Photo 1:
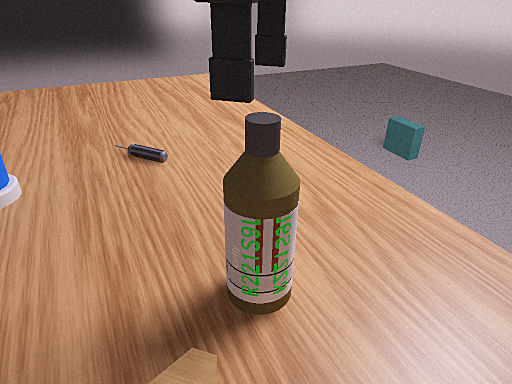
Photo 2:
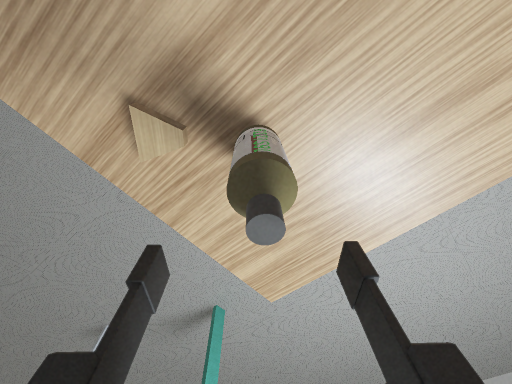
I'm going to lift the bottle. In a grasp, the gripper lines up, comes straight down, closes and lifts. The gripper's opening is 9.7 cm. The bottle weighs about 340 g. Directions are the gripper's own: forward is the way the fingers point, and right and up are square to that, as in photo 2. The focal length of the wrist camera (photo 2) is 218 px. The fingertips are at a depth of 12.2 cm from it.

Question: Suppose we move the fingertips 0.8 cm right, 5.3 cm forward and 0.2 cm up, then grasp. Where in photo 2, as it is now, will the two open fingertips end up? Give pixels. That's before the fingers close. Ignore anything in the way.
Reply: (200, 205) and (326, 203)

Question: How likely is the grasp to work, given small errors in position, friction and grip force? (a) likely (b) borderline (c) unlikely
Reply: a

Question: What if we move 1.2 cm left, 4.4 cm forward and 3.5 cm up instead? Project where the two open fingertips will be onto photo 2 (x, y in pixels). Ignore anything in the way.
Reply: (160, 171) and (308, 169)

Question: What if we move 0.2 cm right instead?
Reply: (169, 260) and (342, 257)

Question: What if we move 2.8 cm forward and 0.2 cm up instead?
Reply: (179, 226) and (325, 223)

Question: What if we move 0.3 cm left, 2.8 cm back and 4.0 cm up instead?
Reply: (108, 240) and (378, 235)

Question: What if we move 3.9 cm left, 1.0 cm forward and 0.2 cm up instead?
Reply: (105, 245) and (269, 242)

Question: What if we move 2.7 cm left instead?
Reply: (117, 261) and (291, 258)

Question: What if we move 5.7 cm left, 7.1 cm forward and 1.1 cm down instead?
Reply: (130, 207) and (243, 206)

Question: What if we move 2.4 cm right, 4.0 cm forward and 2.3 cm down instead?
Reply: (221, 241) and (346, 238)
